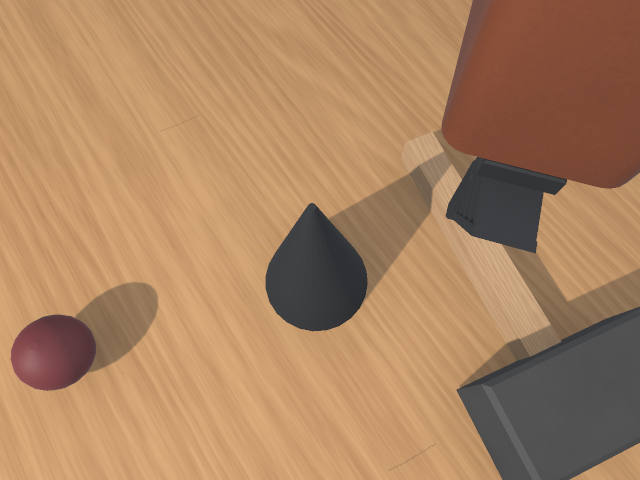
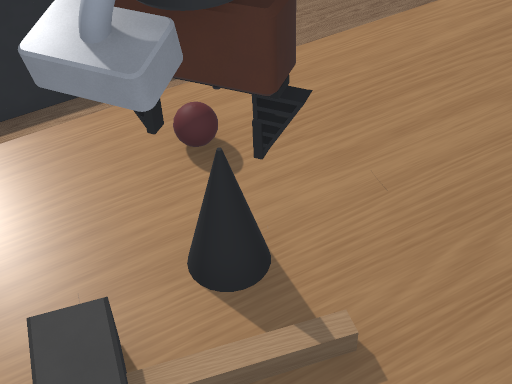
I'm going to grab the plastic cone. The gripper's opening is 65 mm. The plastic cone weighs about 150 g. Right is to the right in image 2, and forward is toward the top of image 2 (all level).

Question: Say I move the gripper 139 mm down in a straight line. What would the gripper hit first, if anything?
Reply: Nothing
